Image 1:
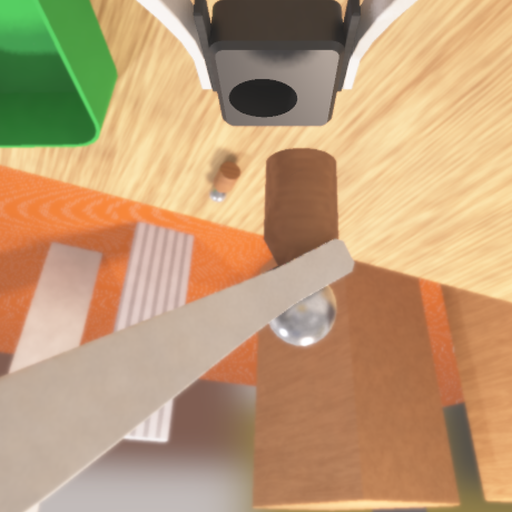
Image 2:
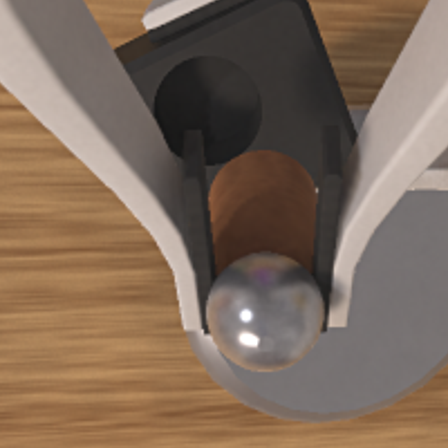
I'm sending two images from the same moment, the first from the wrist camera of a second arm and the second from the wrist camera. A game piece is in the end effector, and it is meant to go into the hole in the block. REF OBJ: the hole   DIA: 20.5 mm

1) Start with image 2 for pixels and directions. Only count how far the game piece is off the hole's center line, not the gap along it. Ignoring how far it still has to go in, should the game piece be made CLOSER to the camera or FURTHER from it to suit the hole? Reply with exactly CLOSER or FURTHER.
CLOSER

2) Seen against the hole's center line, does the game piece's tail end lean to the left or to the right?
left
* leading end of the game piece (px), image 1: [301, 161]
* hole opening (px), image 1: [263, 99]
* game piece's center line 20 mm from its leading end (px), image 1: [301, 234]
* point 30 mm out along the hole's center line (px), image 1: [261, 191]
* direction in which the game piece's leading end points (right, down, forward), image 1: [0.02, -0.92, 0.39]
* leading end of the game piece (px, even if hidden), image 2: [262, 202]
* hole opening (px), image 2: [207, 112]
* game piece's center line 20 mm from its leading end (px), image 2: [263, 255]
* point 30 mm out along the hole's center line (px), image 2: [212, 175]
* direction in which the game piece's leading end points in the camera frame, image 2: [0.01, -0.63, 0.77]
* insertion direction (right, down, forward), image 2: [-0.05, -0.63, 0.78]
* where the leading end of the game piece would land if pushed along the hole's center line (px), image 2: [254, 151]
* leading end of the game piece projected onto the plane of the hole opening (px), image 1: [299, 89]
